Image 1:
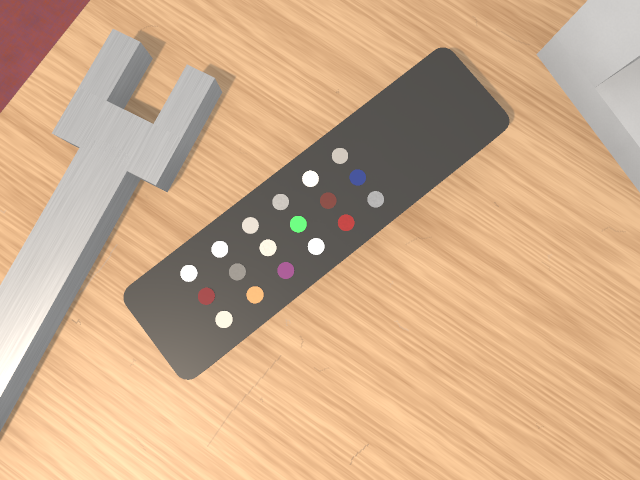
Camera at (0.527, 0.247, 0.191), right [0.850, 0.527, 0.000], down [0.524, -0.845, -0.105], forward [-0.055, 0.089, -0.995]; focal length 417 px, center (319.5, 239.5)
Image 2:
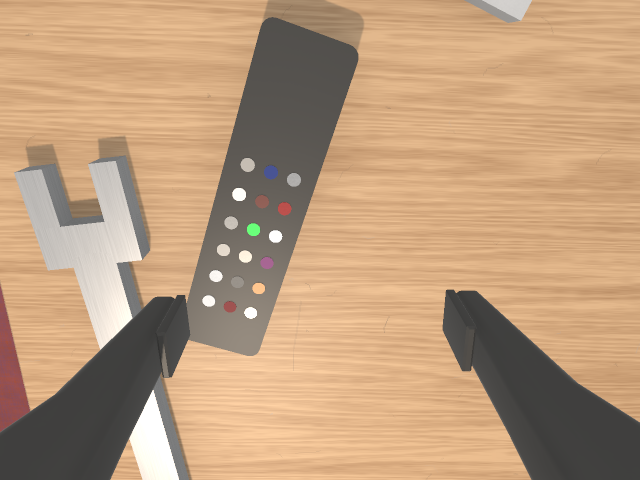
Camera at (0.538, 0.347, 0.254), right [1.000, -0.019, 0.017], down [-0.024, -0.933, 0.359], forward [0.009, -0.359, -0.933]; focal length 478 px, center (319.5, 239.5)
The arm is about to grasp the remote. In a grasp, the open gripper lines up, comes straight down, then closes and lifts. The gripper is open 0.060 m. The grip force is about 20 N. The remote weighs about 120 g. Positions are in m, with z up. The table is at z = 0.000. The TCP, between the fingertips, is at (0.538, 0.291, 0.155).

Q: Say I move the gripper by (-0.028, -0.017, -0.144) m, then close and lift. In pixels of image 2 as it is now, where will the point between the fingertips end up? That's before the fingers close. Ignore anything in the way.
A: (260, 205)

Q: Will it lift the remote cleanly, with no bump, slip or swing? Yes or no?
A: Yes
